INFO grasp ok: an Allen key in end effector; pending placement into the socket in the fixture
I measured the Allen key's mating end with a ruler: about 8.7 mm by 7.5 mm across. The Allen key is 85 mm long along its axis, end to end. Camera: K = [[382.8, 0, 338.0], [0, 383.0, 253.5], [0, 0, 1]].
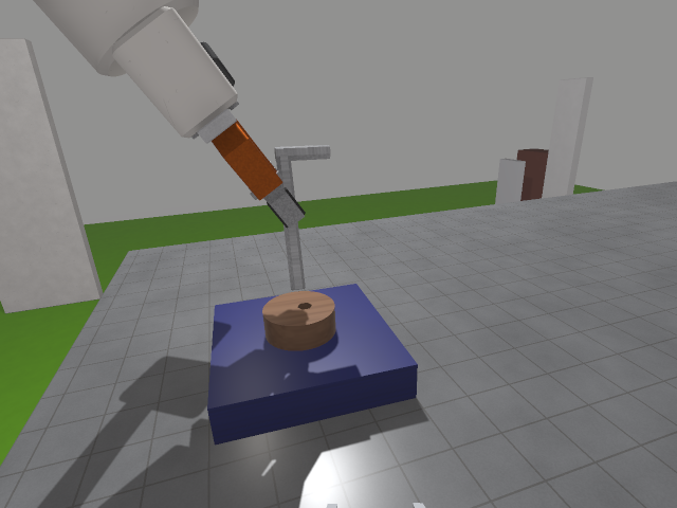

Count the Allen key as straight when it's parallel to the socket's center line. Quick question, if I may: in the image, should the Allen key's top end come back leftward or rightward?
It should come back 2° rightward.

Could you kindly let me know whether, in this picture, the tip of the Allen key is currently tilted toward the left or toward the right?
The tip is tilted toward the right.

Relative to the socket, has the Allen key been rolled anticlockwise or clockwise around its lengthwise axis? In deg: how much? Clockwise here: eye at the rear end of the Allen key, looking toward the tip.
Can't tell exactly from this view: probably between 13° clockwise and 21° anticlockwise. A closer look or another angle would help.

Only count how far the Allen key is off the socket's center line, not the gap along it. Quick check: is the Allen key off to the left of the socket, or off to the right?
It's off to the left.

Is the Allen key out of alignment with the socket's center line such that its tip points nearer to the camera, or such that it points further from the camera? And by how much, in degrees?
Nearer, 22°

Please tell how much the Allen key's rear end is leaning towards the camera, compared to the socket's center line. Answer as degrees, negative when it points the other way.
-22
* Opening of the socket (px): [304, 306]
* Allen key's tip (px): [298, 289]
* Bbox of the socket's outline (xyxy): [297, 302, 311, 309]
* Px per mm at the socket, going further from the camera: 0.8
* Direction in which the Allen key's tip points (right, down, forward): [0.12, 0.99, -0.01]
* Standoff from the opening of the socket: 11.7 mm
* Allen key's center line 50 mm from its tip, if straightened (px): [291, 206]
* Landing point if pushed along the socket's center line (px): [299, 306]
